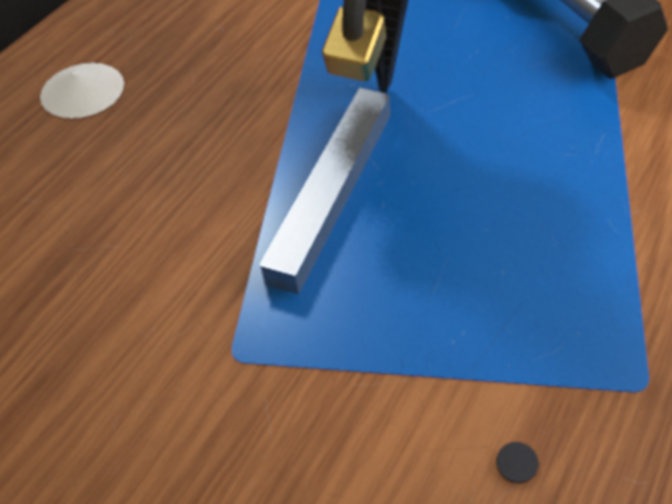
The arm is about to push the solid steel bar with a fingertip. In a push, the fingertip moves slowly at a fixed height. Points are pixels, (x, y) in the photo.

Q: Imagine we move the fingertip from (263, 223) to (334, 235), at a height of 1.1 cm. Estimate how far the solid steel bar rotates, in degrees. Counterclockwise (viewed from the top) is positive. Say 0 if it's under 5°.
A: 22
